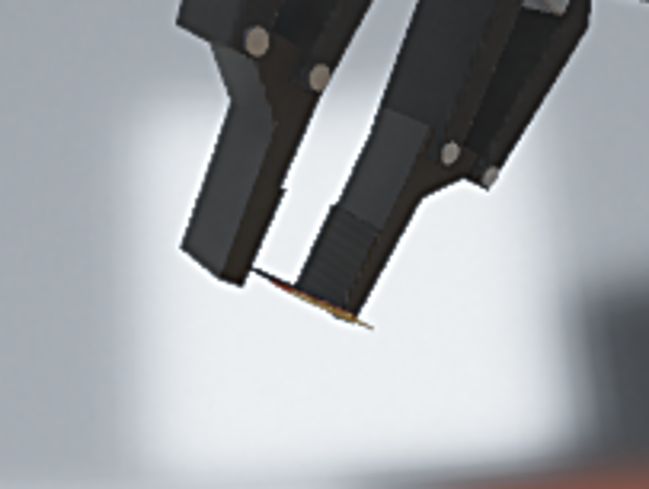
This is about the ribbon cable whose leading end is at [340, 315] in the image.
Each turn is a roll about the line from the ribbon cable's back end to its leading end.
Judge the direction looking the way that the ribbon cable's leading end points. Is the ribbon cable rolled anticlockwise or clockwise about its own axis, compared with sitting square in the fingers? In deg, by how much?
Anticlockwise, 4°
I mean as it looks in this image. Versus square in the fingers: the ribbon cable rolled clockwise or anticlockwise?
Clockwise
